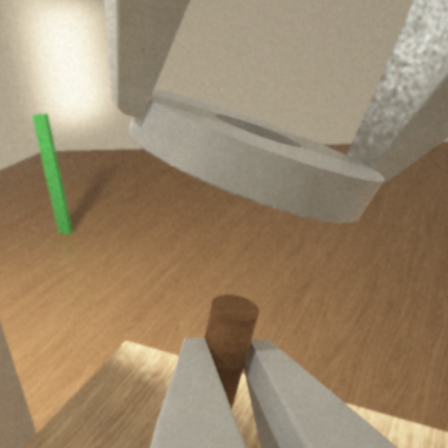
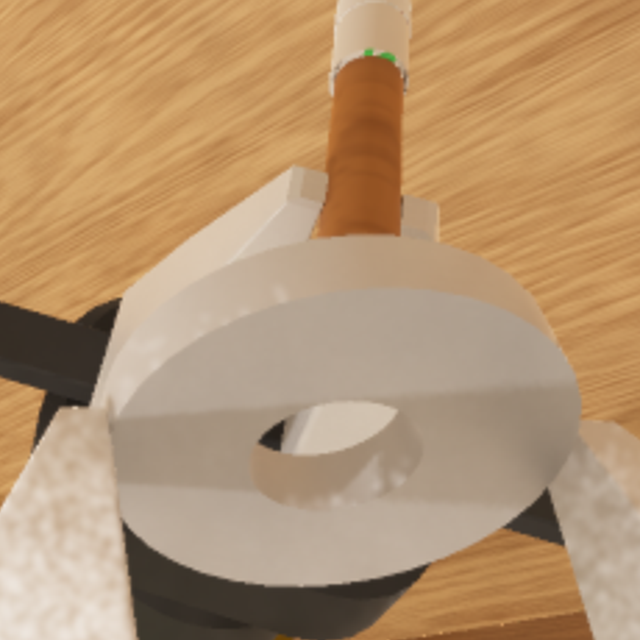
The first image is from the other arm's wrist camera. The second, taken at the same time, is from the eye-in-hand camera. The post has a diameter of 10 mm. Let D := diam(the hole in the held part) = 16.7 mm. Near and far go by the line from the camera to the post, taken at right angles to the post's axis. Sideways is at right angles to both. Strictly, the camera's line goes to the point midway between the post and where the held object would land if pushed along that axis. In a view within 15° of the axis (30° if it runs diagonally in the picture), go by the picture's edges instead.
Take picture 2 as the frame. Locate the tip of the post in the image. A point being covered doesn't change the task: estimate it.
[356, 264]
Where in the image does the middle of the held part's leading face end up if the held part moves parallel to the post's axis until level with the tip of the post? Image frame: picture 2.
[335, 232]
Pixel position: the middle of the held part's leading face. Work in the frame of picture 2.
[319, 403]
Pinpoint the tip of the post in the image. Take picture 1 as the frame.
[235, 307]
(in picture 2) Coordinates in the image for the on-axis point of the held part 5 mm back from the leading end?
[330, 440]
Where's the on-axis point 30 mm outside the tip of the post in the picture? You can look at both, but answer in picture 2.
[345, 441]
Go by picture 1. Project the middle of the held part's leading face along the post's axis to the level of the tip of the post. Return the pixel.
[212, 297]
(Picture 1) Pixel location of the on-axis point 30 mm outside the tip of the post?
[267, 172]
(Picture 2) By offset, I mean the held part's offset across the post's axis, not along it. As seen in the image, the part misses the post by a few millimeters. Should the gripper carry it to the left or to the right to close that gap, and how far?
To the right, 2.8 mm
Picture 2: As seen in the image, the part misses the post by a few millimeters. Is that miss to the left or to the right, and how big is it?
To the left, 2.8 mm
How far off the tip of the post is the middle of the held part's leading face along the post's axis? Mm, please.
29.5 mm
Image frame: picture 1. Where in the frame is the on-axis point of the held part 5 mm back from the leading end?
[251, 142]
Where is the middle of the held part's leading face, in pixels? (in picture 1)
[239, 168]
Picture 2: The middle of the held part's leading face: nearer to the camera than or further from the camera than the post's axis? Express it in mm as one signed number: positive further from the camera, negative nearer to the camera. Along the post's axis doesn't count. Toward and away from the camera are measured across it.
-4.8
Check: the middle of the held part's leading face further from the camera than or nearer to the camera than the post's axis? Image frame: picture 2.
nearer
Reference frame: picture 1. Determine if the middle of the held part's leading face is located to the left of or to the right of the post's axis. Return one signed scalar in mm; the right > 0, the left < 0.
-5.1
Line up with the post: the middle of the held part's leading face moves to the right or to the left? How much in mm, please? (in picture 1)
right, 5.1 mm
